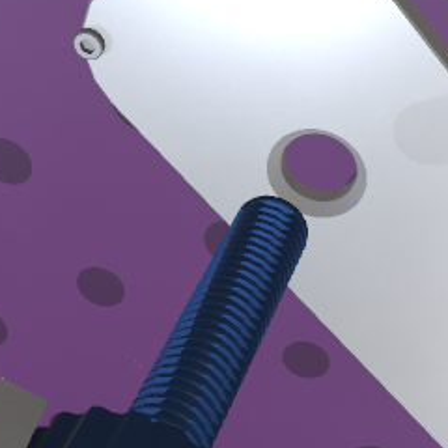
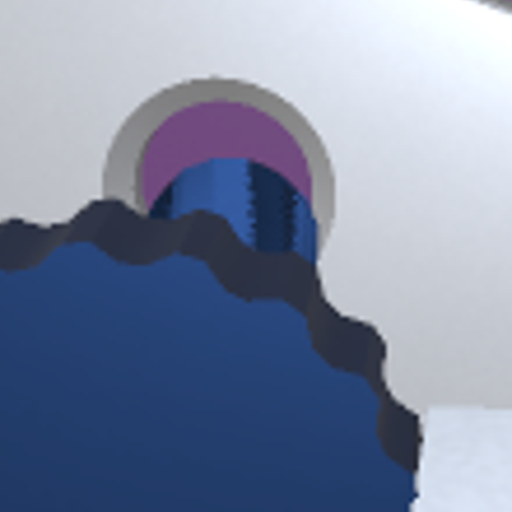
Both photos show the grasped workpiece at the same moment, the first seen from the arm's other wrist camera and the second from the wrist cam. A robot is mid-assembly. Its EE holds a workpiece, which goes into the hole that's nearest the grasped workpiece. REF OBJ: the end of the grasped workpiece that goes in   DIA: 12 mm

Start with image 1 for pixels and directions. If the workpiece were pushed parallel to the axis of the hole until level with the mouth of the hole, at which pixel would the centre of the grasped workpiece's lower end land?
(296, 163)

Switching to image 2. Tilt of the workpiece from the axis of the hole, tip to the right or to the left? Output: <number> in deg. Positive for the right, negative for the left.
-4

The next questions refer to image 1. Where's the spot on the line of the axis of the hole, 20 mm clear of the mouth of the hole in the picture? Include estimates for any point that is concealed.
(293, 242)

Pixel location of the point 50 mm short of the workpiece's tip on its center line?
(168, 432)

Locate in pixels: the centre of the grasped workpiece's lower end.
(273, 226)

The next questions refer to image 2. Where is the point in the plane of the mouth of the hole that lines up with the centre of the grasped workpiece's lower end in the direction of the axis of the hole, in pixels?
(270, 192)

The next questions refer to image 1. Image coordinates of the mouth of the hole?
(316, 174)

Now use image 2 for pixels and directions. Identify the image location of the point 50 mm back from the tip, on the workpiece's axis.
(155, 428)

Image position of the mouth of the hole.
(219, 193)

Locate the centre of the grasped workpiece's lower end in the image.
(232, 240)

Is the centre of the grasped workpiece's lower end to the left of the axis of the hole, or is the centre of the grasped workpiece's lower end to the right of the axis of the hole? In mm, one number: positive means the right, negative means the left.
4

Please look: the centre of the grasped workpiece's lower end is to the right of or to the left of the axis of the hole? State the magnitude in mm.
Right, 4 mm

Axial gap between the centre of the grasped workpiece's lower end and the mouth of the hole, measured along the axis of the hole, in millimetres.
19 mm

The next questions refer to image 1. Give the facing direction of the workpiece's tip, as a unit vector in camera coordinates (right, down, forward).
[0.21, -0.65, 0.73]

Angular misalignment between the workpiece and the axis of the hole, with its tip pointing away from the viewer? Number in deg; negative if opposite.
1

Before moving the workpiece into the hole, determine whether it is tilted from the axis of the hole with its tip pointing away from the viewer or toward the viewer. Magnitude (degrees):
Away, 1°
